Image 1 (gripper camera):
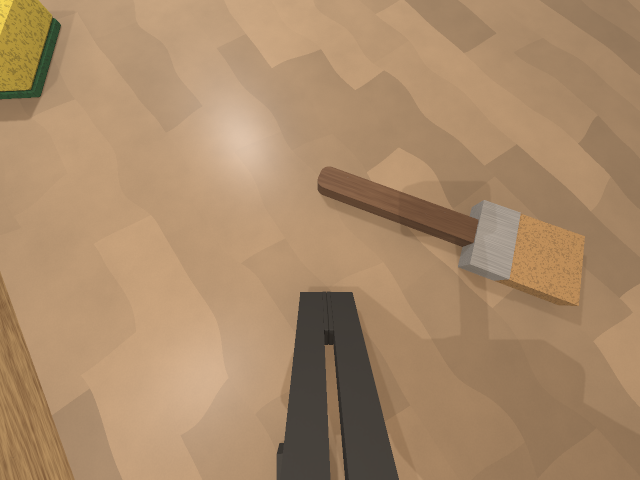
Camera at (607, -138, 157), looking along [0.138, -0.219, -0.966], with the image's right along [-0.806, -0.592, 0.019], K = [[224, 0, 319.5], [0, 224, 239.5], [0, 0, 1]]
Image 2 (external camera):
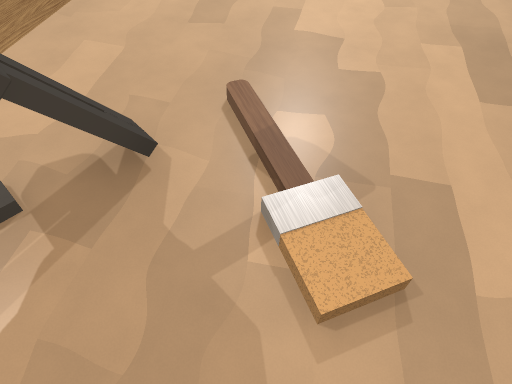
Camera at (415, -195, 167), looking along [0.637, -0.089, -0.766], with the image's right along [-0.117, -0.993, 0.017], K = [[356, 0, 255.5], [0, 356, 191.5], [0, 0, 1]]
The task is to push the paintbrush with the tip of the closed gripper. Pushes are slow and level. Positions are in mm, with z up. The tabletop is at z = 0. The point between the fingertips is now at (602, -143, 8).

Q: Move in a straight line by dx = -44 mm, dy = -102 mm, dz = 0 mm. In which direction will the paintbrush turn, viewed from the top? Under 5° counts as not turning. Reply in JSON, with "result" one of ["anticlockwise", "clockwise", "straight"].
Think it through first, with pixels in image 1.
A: The push goes from (326, 297) to (459, 216).
In image 1, it goes mostly right.
The center of mass is at (468, 232).
The push's line passes above the center of mass.
Pushing right, above the center of mass, turns it clockwise.
Answer: {"result": "clockwise"}
